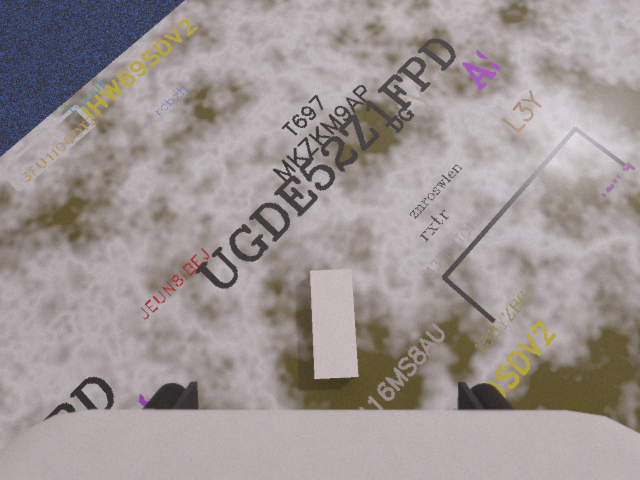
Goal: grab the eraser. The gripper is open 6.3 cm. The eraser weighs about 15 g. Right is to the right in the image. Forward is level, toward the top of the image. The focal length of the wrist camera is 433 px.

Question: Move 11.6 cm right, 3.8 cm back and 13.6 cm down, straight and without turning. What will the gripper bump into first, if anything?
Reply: Nothing

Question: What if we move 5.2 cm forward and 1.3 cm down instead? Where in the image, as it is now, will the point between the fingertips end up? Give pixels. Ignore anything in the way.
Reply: [326, 220]

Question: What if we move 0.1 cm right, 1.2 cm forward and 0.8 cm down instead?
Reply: [330, 359]

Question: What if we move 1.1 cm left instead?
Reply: [284, 409]
